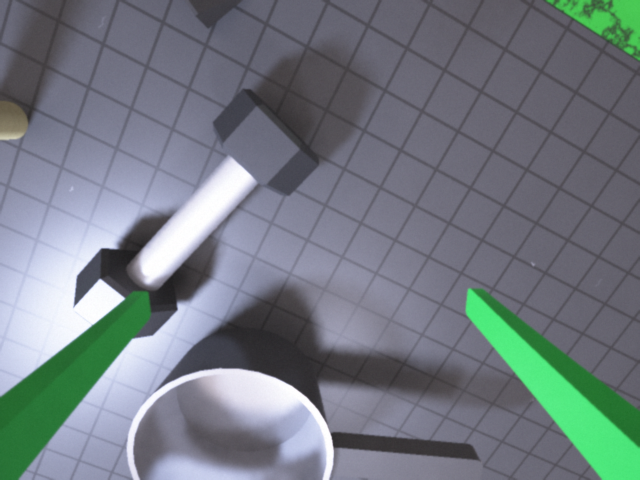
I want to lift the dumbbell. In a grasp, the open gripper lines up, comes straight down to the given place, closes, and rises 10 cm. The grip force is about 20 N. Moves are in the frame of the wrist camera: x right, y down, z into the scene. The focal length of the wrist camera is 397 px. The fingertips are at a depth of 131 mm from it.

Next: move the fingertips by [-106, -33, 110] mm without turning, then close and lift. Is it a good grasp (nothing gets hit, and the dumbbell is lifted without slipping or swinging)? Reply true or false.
false
